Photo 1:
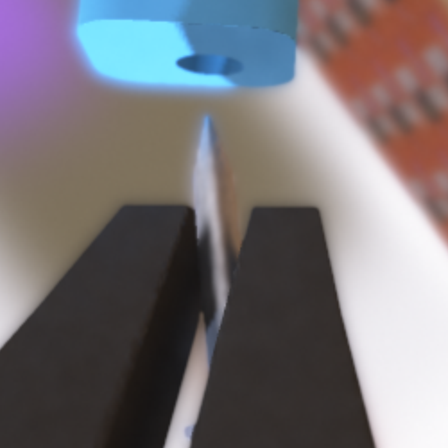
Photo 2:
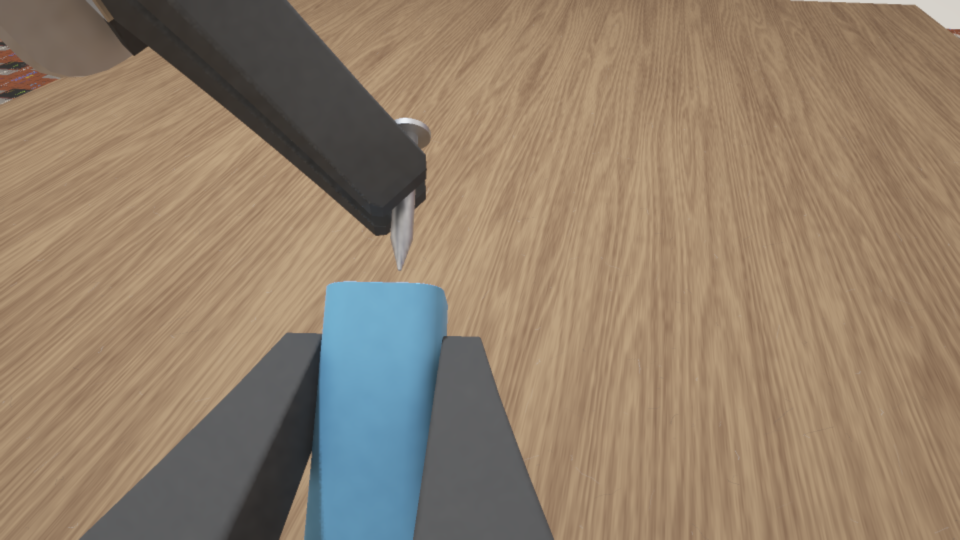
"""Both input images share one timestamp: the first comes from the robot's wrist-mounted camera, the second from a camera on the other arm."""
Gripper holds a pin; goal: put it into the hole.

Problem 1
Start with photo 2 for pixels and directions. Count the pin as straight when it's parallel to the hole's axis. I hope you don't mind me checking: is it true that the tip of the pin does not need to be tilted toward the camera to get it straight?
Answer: Yes

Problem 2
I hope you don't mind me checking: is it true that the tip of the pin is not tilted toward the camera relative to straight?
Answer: No
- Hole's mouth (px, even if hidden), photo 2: (404, 299)
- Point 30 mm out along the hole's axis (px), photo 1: (184, 420)
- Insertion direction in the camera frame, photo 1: [0.01, -0.95, 0.31]
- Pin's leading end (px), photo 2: (399, 270)
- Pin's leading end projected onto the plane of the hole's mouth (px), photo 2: (398, 299)
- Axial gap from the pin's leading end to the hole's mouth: 5 mm
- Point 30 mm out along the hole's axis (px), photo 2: (414, 125)

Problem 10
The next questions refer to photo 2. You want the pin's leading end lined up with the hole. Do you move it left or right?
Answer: Right

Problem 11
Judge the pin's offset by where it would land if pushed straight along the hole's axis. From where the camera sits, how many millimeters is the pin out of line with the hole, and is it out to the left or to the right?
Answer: 1 mm, to the left

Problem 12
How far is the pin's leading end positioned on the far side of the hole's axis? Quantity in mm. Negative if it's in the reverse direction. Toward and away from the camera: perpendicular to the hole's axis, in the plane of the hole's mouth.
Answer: 0

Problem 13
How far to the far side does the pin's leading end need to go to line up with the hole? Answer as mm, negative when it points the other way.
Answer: 0
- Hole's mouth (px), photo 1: (210, 65)
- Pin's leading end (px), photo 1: (207, 114)
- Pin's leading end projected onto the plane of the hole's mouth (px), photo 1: (211, 61)
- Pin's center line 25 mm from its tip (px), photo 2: (407, 139)
